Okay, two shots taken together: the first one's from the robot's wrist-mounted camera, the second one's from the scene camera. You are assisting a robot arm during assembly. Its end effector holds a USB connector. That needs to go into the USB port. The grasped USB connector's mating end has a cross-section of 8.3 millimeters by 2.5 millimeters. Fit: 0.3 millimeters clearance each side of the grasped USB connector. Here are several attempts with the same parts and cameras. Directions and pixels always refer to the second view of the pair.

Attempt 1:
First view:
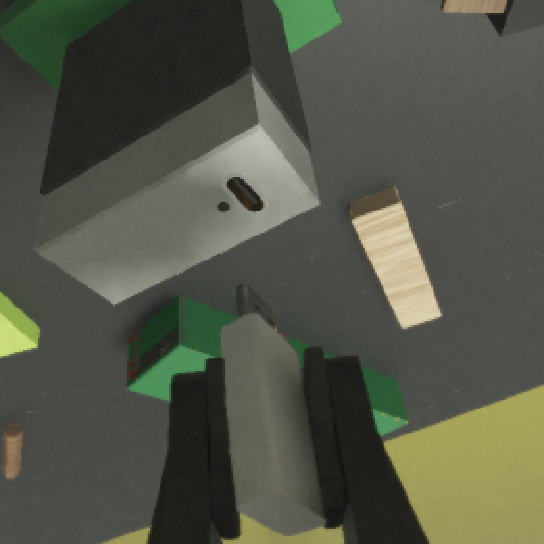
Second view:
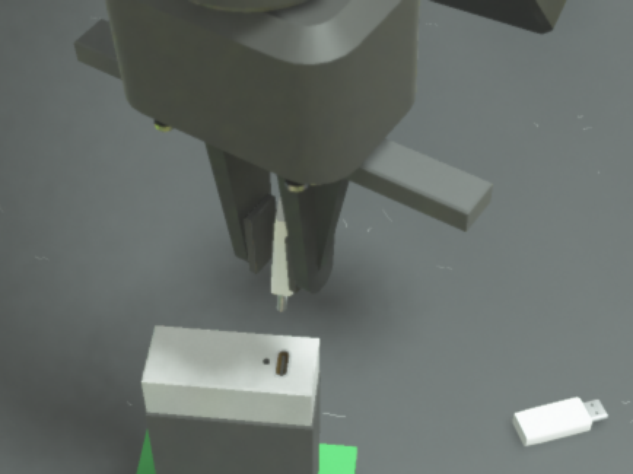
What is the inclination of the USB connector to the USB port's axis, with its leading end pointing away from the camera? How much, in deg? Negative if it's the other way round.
-4
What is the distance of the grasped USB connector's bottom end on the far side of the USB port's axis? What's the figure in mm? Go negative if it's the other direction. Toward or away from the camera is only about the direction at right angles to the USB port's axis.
+1.7
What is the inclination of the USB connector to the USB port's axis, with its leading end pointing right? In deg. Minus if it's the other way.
-4
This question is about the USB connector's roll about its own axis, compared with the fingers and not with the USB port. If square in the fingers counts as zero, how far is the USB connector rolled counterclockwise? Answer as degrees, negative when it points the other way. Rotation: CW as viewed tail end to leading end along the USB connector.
+28

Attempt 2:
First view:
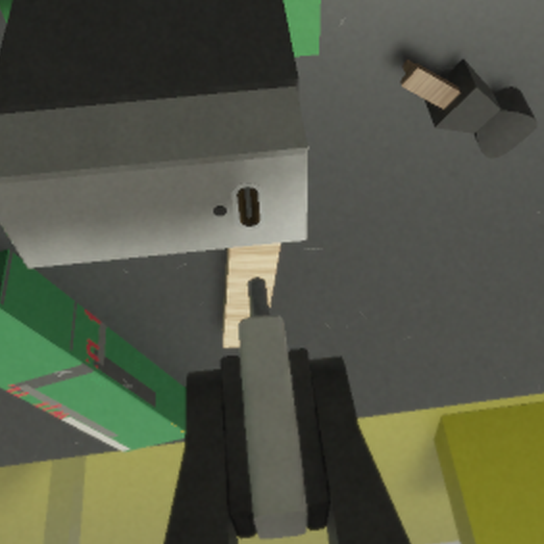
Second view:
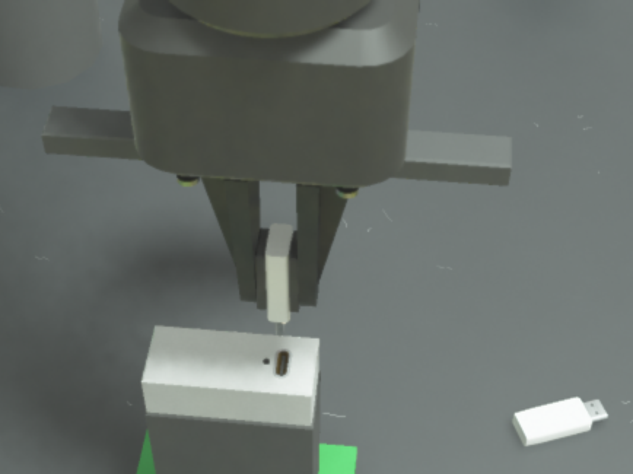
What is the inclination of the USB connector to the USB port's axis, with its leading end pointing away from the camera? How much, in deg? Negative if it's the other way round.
0
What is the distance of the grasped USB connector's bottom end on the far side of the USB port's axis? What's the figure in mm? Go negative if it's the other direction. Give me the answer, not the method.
0.0
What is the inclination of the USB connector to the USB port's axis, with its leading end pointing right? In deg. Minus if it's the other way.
0
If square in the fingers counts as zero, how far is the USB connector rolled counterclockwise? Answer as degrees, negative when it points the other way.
0

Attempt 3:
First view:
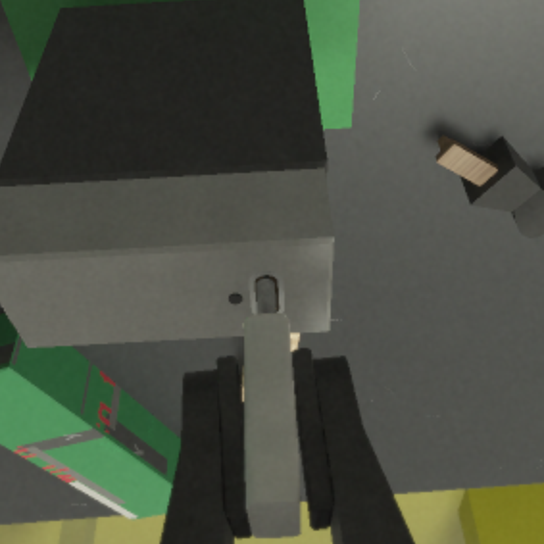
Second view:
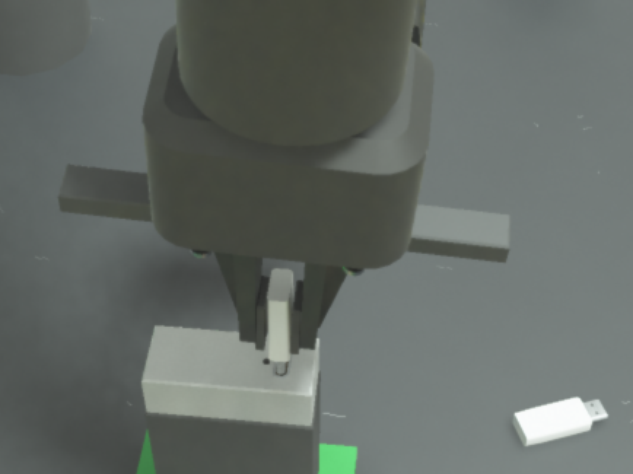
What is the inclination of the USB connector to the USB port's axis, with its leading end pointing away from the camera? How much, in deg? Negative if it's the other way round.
0
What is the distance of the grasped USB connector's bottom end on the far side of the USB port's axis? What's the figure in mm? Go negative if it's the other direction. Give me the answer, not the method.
0.0
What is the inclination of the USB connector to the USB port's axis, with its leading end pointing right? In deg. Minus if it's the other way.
0
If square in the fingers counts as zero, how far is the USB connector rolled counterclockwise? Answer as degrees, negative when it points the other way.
0
